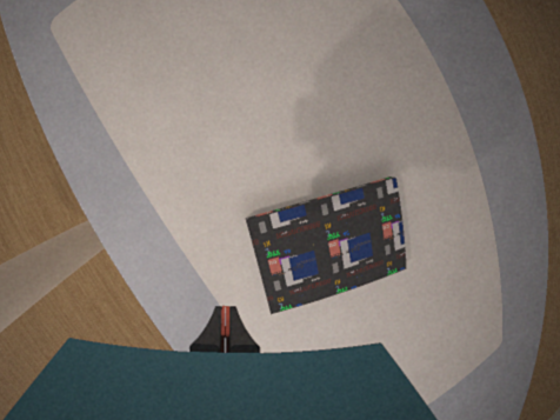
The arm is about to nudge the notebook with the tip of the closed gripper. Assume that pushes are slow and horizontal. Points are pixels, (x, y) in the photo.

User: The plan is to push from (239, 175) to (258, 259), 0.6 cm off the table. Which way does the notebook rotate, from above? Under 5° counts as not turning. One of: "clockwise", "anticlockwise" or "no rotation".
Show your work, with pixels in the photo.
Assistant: In the photo, it goes mostly down.
The center of mass is at (334, 246).
The push's line passes left of the center of mass.
Pushing down, left of the center of mass, turns it counterclockwise.
Answer: anticlockwise
